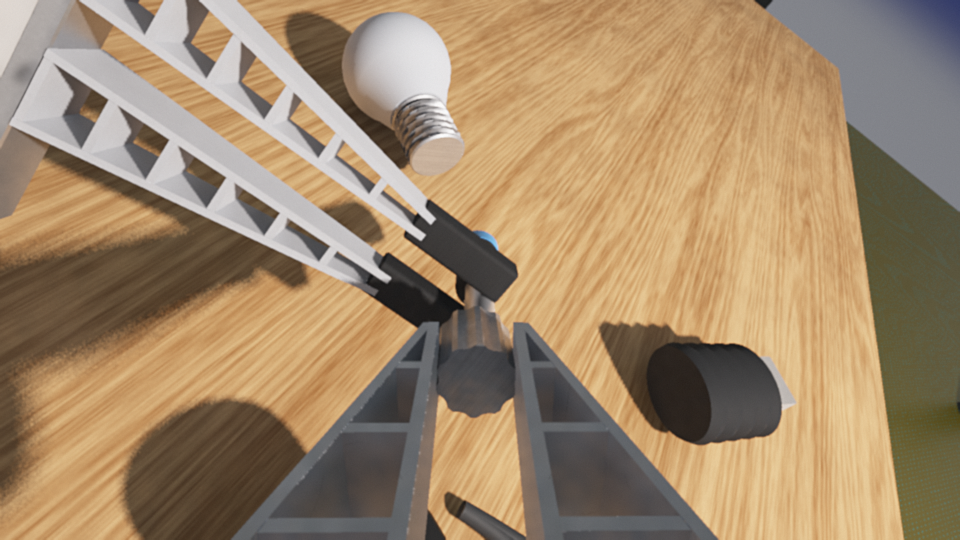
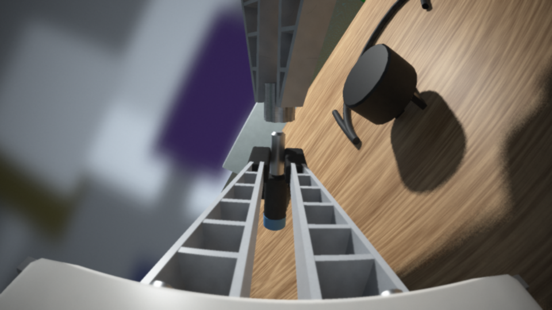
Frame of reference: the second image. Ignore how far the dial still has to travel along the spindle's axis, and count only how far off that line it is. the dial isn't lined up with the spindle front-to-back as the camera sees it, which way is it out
forward, toward the camera

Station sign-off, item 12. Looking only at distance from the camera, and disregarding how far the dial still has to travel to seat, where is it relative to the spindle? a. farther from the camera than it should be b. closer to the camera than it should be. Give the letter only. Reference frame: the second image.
b

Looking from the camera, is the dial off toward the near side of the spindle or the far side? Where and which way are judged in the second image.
Near side
